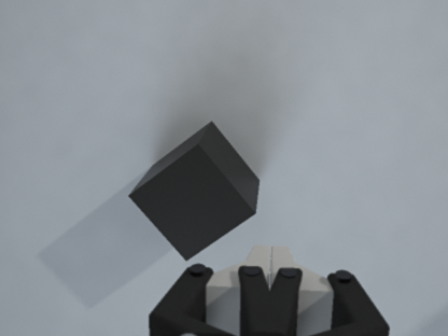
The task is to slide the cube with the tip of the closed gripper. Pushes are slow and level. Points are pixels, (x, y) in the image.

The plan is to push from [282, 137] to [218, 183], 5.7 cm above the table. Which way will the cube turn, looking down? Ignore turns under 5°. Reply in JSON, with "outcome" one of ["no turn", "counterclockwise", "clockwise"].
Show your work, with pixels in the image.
In the image, it goes mostly left.
The center of mass is at [199, 187]. Projected to the push's height, it's at [193, 200].
The push's line passes through the center of mass.
Pushing left, through the center of mass, slides it with almost no turn.
Answer: {"outcome": "no turn"}
